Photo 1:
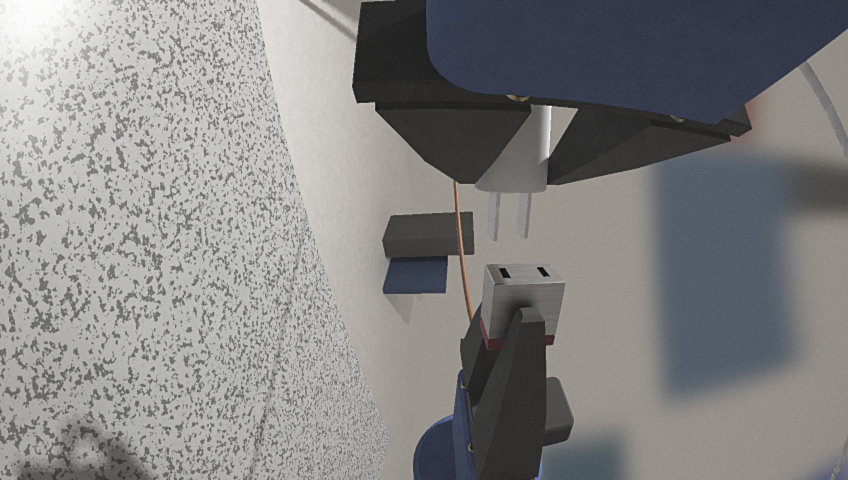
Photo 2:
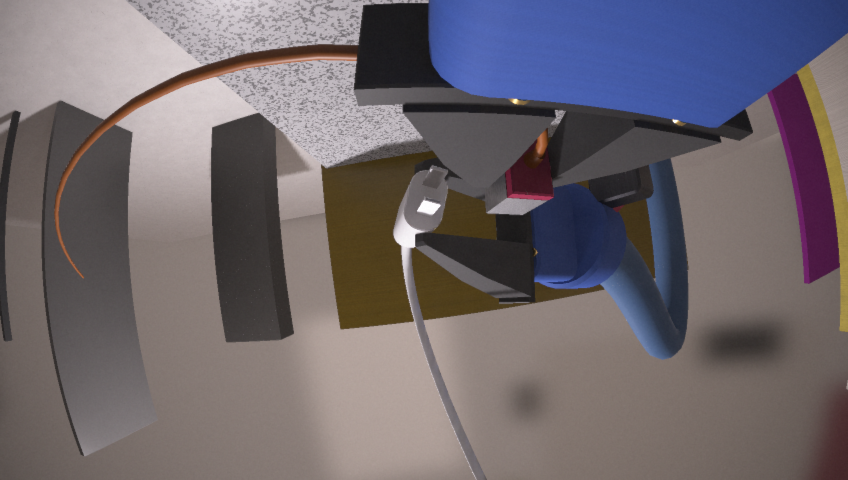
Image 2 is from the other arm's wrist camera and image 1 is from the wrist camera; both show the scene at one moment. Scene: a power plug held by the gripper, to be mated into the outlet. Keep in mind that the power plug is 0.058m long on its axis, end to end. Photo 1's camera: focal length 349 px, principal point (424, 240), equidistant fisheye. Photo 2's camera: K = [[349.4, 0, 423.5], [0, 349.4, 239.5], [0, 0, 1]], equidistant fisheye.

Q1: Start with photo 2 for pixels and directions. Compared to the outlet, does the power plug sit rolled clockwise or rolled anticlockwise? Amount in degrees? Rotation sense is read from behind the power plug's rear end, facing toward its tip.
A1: 13.3 degrees anticlockwise
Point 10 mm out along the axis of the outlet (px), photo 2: (492, 193)
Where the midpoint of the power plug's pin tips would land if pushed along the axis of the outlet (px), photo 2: (438, 181)
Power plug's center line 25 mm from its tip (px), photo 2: (423, 204)
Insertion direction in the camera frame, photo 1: [0.00, 0.94, 0.33]
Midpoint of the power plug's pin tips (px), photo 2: (436, 184)
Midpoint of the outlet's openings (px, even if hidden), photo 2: (502, 185)
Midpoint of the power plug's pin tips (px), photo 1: (506, 237)
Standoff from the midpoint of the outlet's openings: 3.0 mm
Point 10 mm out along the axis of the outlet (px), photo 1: (527, 241)
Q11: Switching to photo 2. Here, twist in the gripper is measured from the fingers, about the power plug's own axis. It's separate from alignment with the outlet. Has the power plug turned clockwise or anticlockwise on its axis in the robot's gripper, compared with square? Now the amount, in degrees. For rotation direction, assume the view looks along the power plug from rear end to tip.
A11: 13.3 degrees anticlockwise
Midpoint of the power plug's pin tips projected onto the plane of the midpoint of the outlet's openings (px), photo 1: (506, 245)
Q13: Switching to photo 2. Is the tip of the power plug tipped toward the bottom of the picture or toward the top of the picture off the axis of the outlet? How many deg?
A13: 0.8 degrees up
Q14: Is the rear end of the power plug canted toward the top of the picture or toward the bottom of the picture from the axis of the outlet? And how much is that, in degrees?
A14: 0.8 degrees down
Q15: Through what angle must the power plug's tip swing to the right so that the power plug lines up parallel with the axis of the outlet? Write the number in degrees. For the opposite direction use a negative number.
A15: -0.8
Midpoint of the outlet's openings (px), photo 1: (524, 272)
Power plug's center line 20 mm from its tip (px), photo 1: (511, 183)
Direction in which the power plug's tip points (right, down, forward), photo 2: [0.19, -0.19, -0.96]
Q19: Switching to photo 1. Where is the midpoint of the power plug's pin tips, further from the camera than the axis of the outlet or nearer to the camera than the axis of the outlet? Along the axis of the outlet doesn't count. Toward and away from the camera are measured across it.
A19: Further
